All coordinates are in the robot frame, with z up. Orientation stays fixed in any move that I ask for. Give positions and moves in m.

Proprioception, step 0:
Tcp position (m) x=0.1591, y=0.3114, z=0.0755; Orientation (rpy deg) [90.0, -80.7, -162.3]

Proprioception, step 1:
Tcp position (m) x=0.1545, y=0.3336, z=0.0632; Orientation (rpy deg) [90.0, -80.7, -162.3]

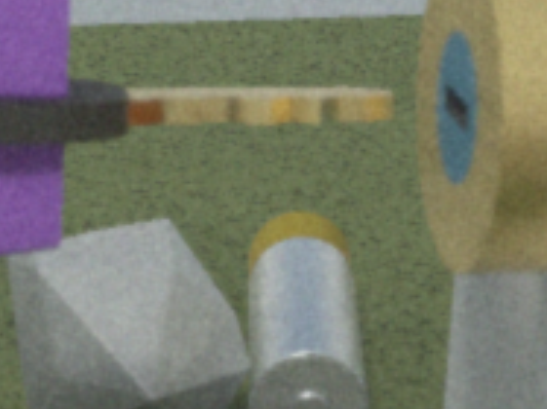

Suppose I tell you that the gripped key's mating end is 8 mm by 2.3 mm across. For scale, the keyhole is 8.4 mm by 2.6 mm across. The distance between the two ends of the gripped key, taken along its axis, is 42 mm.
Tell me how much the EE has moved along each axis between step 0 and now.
x=-0.0046, y=0.0222, z=-0.0123
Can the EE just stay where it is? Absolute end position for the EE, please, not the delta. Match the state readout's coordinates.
x=0.1545, y=0.3336, z=0.0632
